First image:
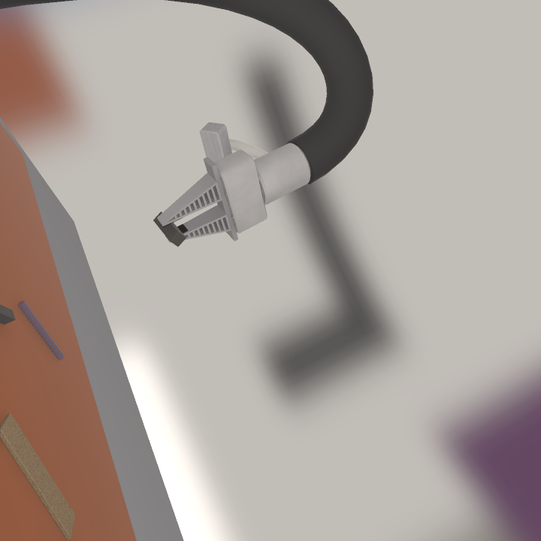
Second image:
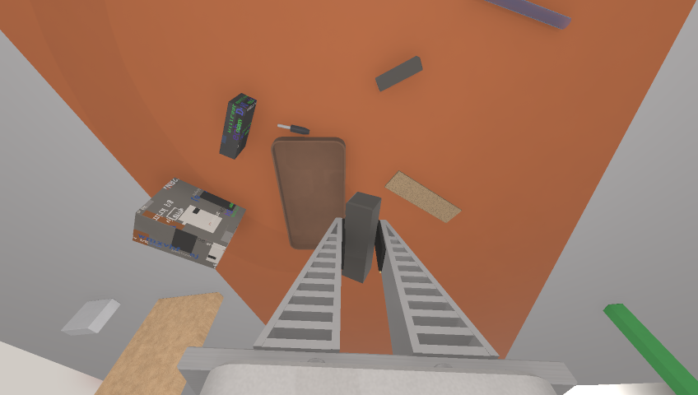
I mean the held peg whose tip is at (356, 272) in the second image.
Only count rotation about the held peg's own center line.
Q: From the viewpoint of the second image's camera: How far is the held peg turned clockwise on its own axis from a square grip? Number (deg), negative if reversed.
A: 25
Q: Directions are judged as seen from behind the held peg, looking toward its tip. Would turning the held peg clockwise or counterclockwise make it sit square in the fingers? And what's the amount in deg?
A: Counterclockwise, 25°
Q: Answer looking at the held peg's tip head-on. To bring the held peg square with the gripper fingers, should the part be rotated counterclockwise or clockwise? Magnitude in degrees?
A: Clockwise, 25°
